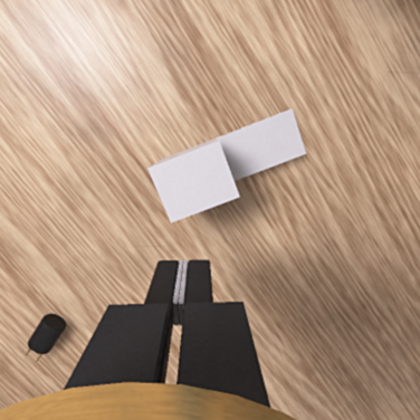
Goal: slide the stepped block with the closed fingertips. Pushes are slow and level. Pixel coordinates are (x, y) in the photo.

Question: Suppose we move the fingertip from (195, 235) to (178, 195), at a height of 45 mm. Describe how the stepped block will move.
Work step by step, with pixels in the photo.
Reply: In the photo, it goes mostly up.
The center of mass is at (208, 169).
The push's line passes left of the center of mass.
Pushing up, left of the center of mass, turns it clockwise.
Answer: It slides, and turns clockwise by about 15° (seen from above).
